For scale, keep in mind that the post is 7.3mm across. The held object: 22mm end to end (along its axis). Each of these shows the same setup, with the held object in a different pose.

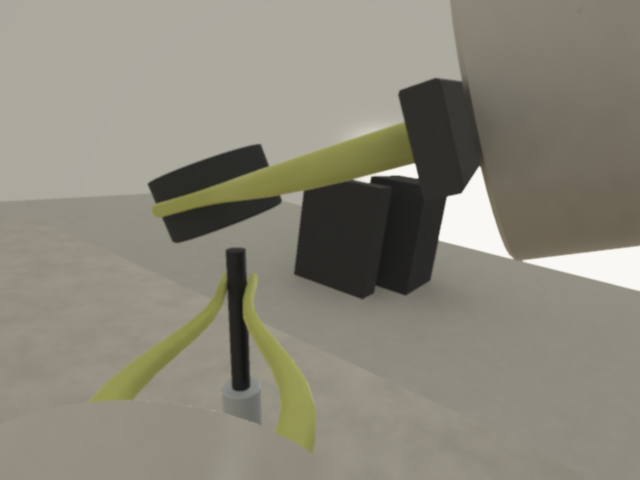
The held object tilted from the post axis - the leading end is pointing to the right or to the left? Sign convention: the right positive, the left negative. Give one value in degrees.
+19
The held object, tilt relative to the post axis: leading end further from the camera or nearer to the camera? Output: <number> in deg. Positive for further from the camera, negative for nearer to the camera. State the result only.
-8
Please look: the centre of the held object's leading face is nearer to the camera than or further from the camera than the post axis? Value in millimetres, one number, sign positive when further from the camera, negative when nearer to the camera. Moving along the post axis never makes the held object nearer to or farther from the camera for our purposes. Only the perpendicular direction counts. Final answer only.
+1
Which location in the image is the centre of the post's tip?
[235, 249]

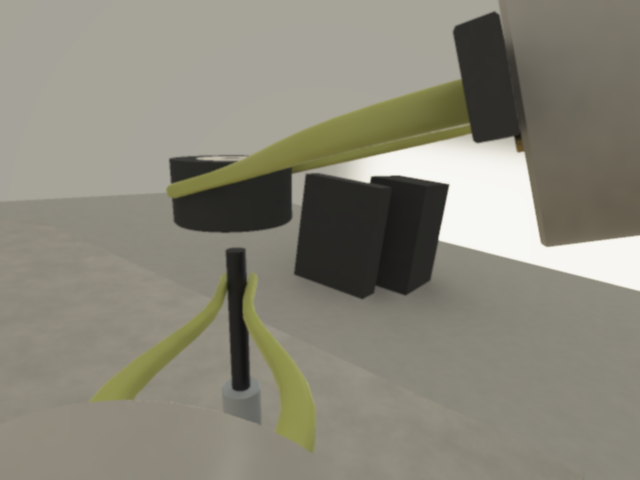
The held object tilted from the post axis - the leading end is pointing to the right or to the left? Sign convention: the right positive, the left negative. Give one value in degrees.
0
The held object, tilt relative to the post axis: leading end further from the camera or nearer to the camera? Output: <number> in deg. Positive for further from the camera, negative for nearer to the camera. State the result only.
0
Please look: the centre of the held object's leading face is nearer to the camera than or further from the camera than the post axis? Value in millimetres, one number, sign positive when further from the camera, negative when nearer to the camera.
0
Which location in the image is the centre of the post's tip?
[235, 249]

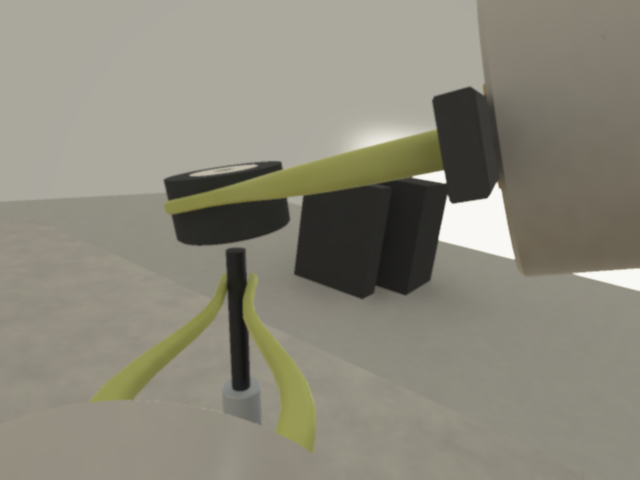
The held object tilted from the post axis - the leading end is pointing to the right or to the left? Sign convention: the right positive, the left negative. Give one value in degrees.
+8
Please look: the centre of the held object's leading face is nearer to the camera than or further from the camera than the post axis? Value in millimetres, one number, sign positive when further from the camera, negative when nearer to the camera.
+3
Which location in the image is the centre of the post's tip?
[235, 249]

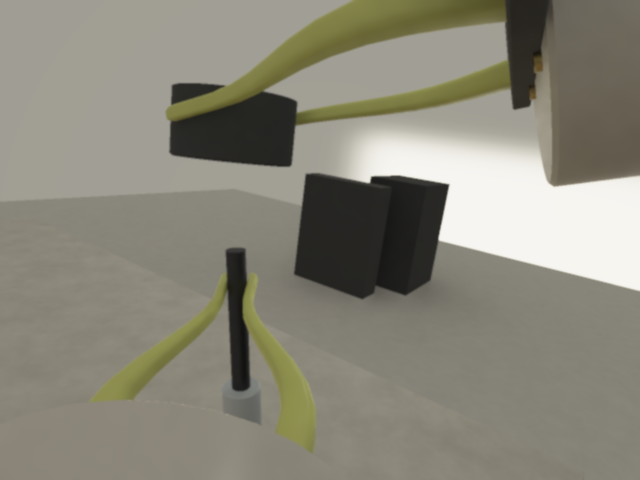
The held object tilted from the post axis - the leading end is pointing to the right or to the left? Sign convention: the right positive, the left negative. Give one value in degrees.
-6
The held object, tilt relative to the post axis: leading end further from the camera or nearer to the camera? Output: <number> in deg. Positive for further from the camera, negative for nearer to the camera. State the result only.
-2
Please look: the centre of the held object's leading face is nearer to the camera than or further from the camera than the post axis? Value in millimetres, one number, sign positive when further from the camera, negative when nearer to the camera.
0
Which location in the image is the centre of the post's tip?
[235, 249]

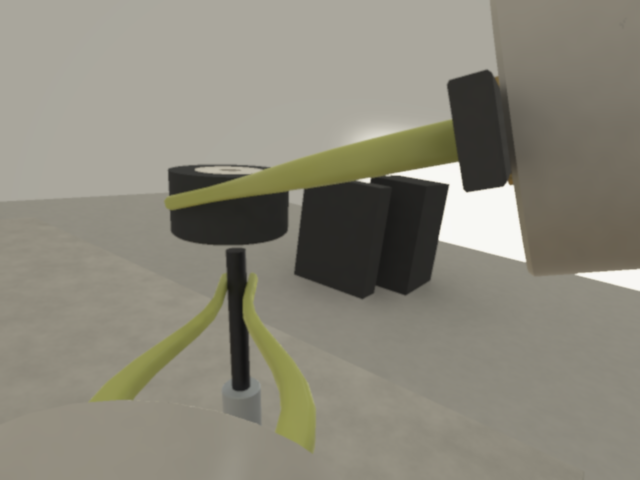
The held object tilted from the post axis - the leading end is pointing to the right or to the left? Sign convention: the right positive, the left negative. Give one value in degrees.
-2
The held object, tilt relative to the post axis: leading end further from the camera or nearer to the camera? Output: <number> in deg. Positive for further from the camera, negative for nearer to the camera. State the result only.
+1
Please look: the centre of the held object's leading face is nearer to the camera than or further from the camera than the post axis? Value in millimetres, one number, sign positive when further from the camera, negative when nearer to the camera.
+1
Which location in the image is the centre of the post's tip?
[235, 249]
